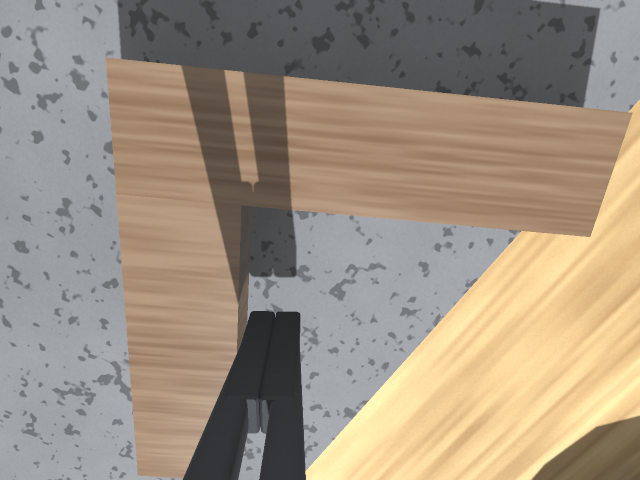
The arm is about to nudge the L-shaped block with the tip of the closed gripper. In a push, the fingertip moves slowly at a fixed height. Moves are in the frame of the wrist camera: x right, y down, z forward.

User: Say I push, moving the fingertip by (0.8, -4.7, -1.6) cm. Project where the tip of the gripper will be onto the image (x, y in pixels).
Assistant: (300, 144)

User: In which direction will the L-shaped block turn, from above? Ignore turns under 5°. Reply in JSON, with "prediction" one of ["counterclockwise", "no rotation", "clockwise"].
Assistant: {"prediction": "no rotation"}

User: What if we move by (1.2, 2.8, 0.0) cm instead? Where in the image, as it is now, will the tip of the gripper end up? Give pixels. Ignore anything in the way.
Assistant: (317, 425)

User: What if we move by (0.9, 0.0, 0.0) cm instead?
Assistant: (309, 325)

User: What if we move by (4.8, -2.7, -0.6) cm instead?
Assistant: (455, 229)

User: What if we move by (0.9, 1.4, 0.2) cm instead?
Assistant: (308, 373)
